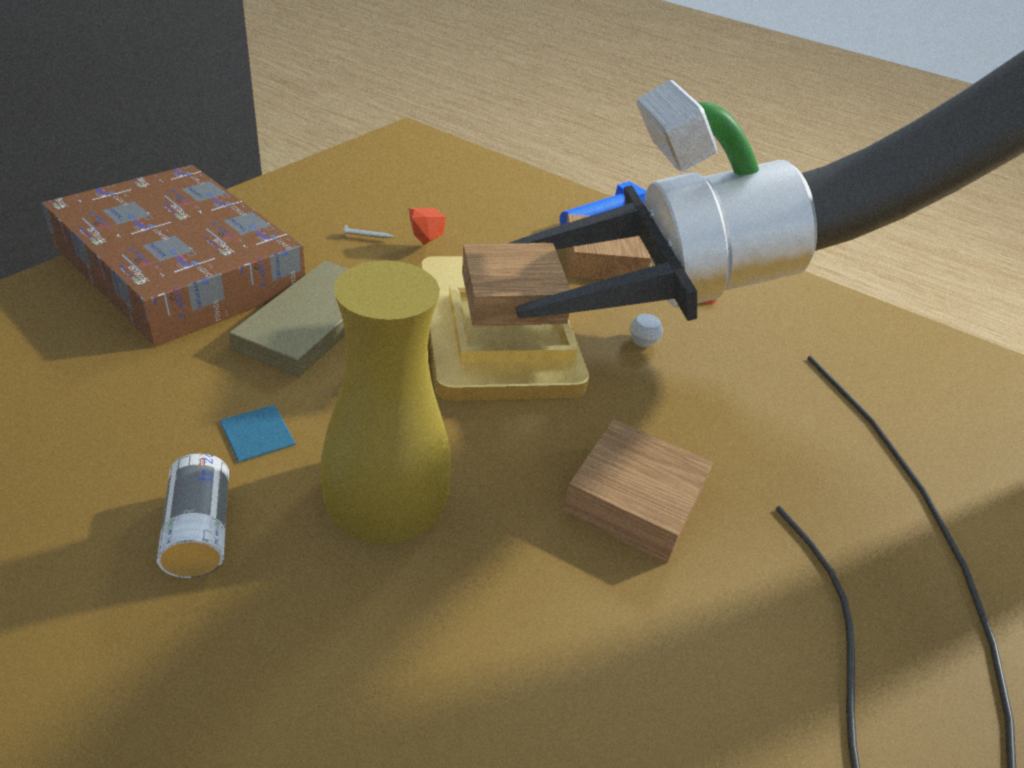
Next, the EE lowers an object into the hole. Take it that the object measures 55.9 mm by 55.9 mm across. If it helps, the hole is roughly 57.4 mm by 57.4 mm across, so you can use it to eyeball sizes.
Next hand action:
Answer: It's lined up and straight, so push it straight in.
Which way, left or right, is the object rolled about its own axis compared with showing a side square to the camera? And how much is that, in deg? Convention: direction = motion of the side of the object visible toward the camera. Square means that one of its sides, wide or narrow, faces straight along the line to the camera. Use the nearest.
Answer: right, 13 degrees
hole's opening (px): (511, 315)
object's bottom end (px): (512, 297)
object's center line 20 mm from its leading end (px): (515, 269)
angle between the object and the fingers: 76 degrees
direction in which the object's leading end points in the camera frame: [-0.08, 0.76, 0.65]
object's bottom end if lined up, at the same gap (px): (513, 297)
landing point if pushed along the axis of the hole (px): (510, 315)
